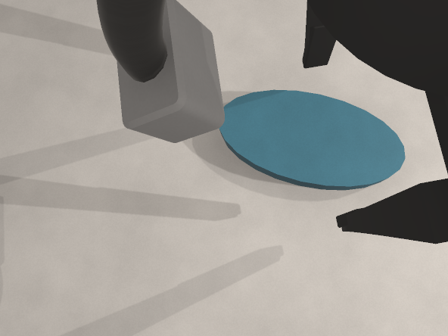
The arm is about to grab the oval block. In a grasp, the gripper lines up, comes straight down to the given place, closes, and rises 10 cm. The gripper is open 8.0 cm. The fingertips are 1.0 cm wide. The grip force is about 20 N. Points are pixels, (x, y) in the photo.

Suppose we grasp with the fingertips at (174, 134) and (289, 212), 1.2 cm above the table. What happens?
The fingers miss it, and close on air.
